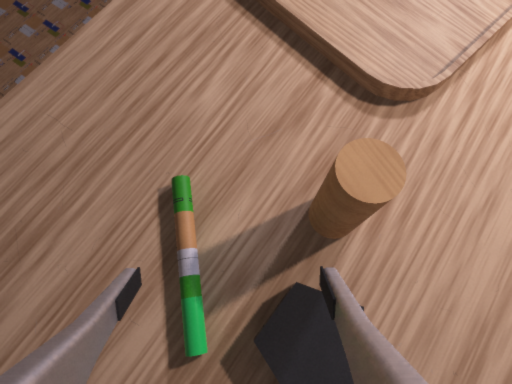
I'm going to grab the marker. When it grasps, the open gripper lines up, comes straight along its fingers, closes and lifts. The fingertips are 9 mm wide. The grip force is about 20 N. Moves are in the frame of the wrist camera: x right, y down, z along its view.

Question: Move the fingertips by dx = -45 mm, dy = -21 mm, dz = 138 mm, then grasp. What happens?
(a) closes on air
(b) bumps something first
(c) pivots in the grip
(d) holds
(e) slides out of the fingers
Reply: d

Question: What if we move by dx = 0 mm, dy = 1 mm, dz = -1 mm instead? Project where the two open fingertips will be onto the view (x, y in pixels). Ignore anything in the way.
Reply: [140, 278] and [320, 277]

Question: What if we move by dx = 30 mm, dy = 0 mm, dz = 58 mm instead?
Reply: [224, 251] and [351, 251]

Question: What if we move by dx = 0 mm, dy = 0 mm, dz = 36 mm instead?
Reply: [164, 259] and [306, 259]

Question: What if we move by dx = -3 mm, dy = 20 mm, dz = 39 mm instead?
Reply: [159, 293] and [299, 293]

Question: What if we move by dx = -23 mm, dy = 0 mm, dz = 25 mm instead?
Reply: [111, 263] and [263, 262]

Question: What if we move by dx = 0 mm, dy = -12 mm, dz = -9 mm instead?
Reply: [133, 250] and [323, 249]

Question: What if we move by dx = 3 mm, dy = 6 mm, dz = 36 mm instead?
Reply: [169, 269] and [311, 269]
